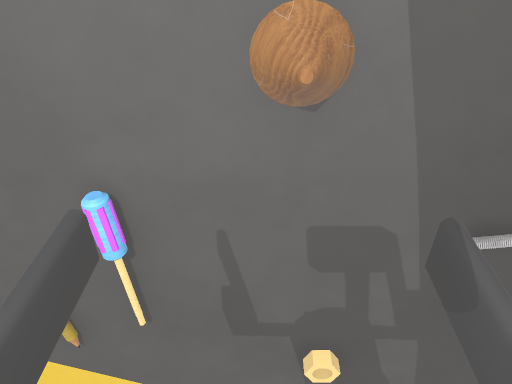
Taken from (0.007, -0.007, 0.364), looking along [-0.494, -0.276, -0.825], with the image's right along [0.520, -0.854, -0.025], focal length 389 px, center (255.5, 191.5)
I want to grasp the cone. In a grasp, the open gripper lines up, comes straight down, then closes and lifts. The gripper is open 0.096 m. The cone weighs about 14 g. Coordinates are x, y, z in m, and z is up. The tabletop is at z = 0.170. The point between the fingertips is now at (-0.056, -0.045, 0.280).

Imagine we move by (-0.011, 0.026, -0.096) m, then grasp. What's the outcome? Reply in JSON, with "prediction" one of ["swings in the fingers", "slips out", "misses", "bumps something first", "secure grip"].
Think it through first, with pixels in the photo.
Open fingertips: (108, 99) and (306, 103)
Their height above the table: 0.015 m
Way in: a finger hits the cone at (312, 88).
Answer: {"prediction": "bumps something first"}
